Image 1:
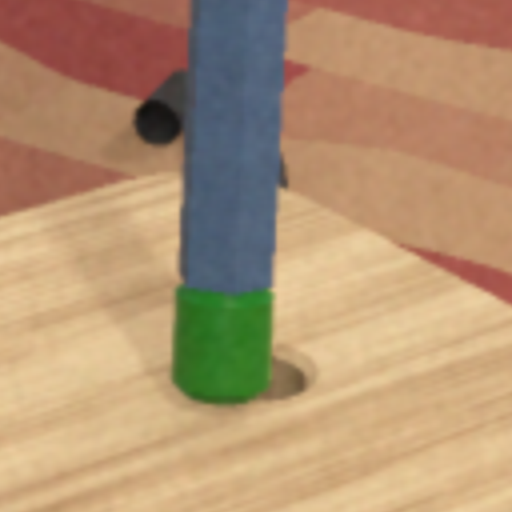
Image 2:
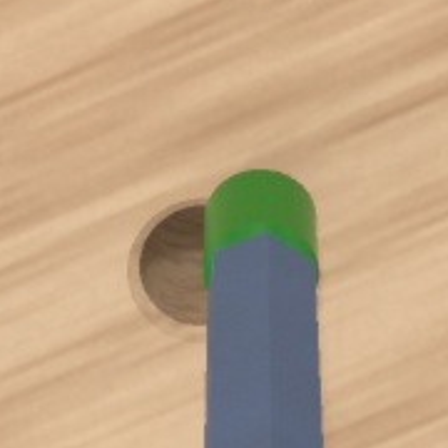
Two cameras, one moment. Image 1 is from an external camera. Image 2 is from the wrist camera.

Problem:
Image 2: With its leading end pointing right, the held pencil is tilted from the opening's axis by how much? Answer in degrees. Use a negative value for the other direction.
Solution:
3

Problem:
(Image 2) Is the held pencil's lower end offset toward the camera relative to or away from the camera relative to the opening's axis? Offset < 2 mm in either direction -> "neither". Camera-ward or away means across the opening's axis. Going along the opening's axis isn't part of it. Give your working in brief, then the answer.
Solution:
Image 2: leading end at [260, 210], opening at [204, 270]
Image 1: leading end at [220, 393], opening at [249, 369]
Let g be the gap along the axis, d the offset away from image 2's camera, and s the offset to the right in image 2
s ≈ 4.1 mm
In image 2 it looks -3.7 mm out along the axis: 0.39 g + 0.92 d - 0.03 s = -3.7
In image 1 it looks -2.0 mm out along the axis: 0.89 g + 0.42 d - 0.19 s = -2.0
Solving: g = 0.6 mm, d = -4.1 mm
So: Toward

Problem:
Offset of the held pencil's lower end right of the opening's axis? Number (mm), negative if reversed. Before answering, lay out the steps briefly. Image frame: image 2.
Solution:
Leading end at [260, 210], opening at [204, 270]
Gap along the axis ≈ 0.6 mm
Pushed straight in, it lands at [260, 206]
Its miss has a component of 61.8 px right
Scale that way ≈ 14.99 px/mm
Offset = 61.8 / 14.99 = 4.1 mm
So: 4.1

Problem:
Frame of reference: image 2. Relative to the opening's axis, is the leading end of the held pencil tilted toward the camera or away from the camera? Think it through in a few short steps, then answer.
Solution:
Leading end at [260, 210]
20 mm back along its center line: [262, 384]
If it were straight, that would be at [277, 335]
The difference has a component of 49.4 px away from the camera
At about 15.64 px/mm, that's 49.4 / 15.64 = 3.2 mm
Its tail end leans asin(3.2 / 20) = 9° that way, so its leading end points toward the camera
So: Toward
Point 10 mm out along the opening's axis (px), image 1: [257, 248]
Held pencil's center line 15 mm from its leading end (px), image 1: [229, 197]
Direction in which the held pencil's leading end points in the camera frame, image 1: [-0.04, 0.99, 0.16]
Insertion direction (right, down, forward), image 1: [-0.04, 0.94, 0.33]
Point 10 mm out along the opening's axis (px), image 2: [209, 332]
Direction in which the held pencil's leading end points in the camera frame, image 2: [0.03, -0.38, 0.92]
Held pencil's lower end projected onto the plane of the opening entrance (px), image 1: [219, 401]

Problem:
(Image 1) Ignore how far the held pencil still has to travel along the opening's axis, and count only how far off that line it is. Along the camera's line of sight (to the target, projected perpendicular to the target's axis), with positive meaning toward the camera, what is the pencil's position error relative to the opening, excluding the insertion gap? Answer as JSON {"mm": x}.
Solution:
{"mm": 5.4}
